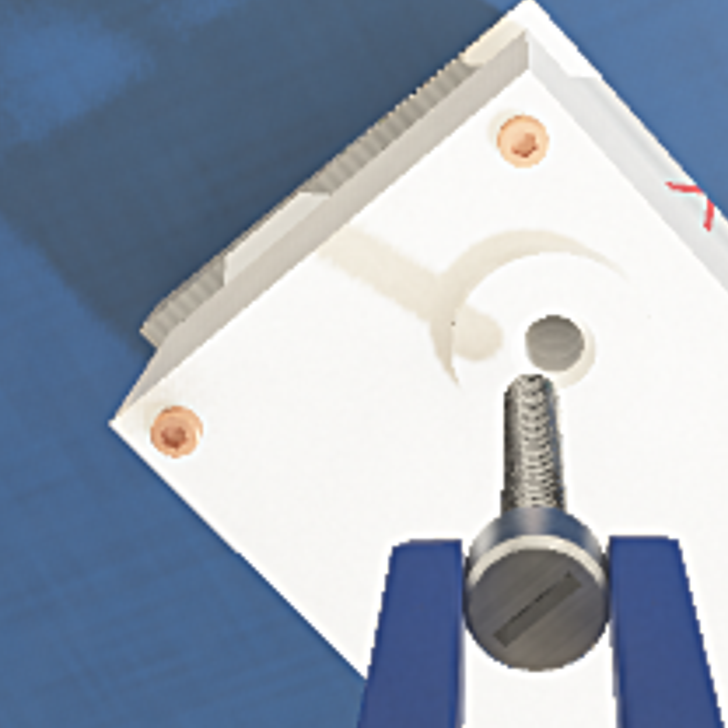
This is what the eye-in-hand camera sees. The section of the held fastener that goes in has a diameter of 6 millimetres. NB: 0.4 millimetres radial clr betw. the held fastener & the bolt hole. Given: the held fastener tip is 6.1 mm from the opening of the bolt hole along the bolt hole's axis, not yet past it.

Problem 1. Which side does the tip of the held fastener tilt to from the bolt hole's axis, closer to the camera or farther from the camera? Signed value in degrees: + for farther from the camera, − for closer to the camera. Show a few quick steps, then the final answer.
If it were straight, the held fastener would be seen about 30° from end-on
It's seen about 27° from end-on
Its rear end leans 30 - 27 = 3° closer to the camera, so its tip points farther from the camera
Final answer: +3
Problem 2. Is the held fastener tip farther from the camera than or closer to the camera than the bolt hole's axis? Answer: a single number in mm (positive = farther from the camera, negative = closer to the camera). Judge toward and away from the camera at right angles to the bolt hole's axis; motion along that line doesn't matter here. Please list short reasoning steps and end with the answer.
Tip at (531, 398), bolt hole at (553, 349)
Gap along the axis ≈ 6.1 mm
Pushed straight in, it lands at (530, 369)
Its miss has a component of 18.7 px farther from the camera
Scale that way ≈ 8.52 px/mm
Offset = 18.7 / 8.52 = 2.2 mm
Final answer: +2.2
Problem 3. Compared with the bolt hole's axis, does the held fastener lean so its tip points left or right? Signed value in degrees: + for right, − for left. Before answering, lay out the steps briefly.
Tip at (531, 398)
30 mm back along its center line: (536, 587)
If it were straight, that would be at (535, 601)
The difference has a component of 1.1 px right
At about 12.86 px/mm, that's 1.1 / 12.86 = 0.1 mm
Its rear end leans asin(0.1 / 30) = 0° that way
Final answer: 0
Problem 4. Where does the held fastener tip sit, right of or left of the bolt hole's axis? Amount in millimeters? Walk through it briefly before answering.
Tip at (531, 398), bolt hole at (553, 349)
Gap along the axis ≈ 6.1 mm
Pushed straight in, it lands at (530, 369)
Its miss has a component of 23.6 px left
Scale that way ≈ 9.16 px/mm
Offset = 23.6 / 9.16 = 2.6 mm
Final answer: left, 2.6 mm
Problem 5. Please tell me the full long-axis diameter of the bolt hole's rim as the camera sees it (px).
63 px
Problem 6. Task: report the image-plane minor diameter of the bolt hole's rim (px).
58 px
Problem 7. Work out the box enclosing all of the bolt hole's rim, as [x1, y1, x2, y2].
[522, 320, 585, 378]
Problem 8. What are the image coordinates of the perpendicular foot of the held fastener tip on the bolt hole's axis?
(555, 378)
